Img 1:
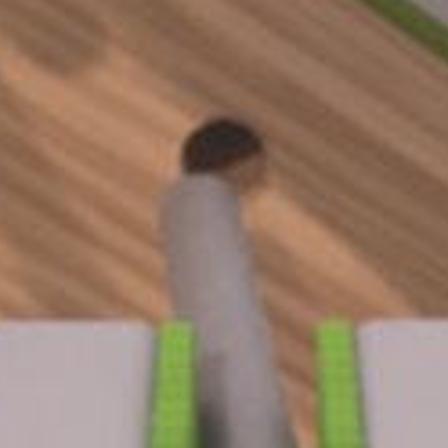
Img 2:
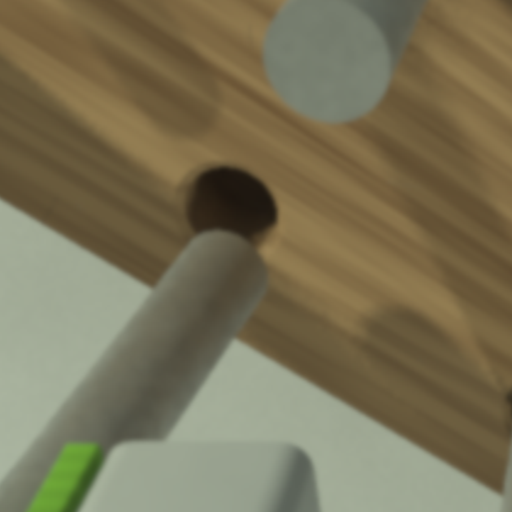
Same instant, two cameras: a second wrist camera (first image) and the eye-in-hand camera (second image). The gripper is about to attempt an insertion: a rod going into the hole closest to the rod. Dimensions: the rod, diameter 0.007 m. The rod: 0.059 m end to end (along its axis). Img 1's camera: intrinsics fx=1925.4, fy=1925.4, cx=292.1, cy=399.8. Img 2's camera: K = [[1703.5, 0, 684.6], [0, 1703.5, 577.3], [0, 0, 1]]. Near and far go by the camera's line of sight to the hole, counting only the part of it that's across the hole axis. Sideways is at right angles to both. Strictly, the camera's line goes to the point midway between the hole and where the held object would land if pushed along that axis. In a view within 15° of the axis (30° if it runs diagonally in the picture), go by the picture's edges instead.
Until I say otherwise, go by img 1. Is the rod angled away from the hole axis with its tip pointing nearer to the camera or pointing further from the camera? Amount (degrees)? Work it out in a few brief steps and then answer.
If it were straight, the rod would be seen about 26° from end-on
It's seen about 24° from end-on
Its back end leans 26 - 24 = 2° nearer to the camera, so its tip points further from the camera
Answer: Further, 2°
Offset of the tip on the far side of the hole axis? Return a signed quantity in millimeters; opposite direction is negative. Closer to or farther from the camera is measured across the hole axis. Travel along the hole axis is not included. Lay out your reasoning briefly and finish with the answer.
Img 1: tip at (197, 212), hole at (223, 164)
Img 2: tip at (225, 270), hole at (229, 214)
Let g be the gap along the axis, d the offset away from img 1's camera, and s the offset to the right in img 1
s ≈ -2.1 mm
In img 1 it looks 4.2 mm out along the axis: 0.41 g + 0.91 d + 0.01 s = 4.2
In img 2 it looks 4.1 mm out along the axis: 0.44 g - 0.76 d + 0.48 s = 4.1
Solving: g = 11.0 mm, d = -0.3 mm
Answer: -0.3
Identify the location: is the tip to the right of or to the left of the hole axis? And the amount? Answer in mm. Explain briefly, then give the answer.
Tip at (197, 212), hole at (223, 164)
Gap along the axis ≈ 10.9 mm
Pushed straight in, it lands at (200, 159)
Its miss has a component of 22.9 px to the left
Scale that way ≈ 10.98 px/mm
Offset = 22.9 / 10.98 = 2.1 mm
Answer: Left, 2.1 mm
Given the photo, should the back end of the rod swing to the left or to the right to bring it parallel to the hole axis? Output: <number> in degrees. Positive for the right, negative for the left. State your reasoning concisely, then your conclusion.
Tip at (197, 212)
30 mm back along its center line: (231, 377)
If it were straight, that would be at (188, 392)
The difference has a component of 42.1 px to the right
At about 13.74 px/mm, that's 42.1 / 13.74 = 3.1 mm
Its back end leans asin(3.1 / 30) = 6° that way, so its tip points to the left
Answer: -6
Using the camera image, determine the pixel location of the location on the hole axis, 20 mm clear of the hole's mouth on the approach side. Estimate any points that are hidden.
(220, 265)
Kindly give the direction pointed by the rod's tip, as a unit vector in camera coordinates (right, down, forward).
[-0.12, -0.48, 0.87]
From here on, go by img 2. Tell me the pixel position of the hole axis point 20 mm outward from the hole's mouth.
(171, 313)
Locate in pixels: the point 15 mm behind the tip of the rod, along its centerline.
(161, 359)
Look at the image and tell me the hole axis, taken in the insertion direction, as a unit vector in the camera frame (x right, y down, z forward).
[0.00, -0.56, 0.83]
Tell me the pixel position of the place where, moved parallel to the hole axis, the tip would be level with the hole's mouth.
(254, 219)
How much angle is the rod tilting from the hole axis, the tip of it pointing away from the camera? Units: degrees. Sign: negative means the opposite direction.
-5
